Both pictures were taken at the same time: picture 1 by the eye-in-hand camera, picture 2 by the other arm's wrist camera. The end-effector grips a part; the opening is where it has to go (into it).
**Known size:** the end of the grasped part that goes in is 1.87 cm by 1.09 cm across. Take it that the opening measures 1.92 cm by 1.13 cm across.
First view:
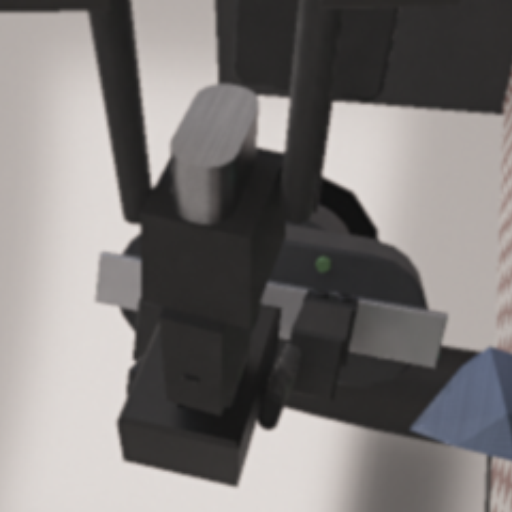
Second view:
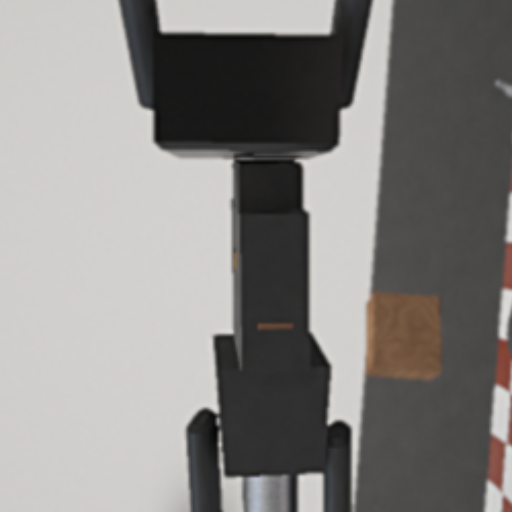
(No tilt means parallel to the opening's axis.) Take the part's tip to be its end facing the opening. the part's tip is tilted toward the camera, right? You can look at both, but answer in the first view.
no
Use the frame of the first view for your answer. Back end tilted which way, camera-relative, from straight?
Toward the camera.
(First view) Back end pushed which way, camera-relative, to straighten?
Away from the camera.
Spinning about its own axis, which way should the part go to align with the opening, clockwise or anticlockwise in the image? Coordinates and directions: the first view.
It should go anticlockwise.
